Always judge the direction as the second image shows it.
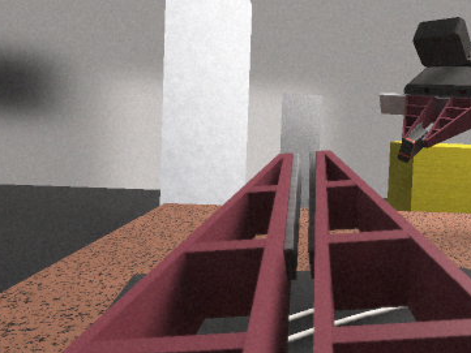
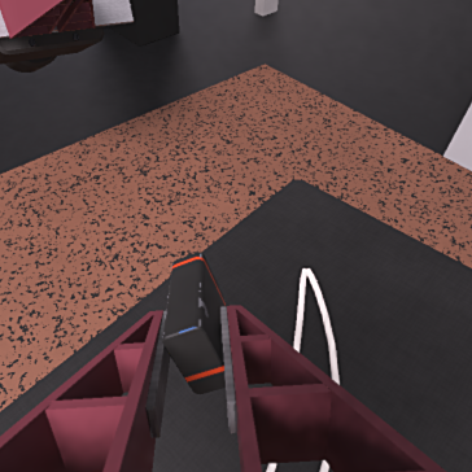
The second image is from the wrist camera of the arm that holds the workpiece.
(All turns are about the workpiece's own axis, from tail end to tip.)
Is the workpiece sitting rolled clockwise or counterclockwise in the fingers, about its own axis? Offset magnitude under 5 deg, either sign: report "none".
Counterclockwise
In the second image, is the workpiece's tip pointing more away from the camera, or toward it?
Away
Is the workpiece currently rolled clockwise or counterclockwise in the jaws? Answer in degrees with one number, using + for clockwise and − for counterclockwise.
-18
